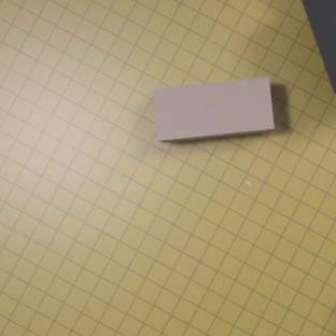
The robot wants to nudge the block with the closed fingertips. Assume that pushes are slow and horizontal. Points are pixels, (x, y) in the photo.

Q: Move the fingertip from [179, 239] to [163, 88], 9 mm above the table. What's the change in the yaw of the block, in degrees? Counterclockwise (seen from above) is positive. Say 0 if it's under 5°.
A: -60
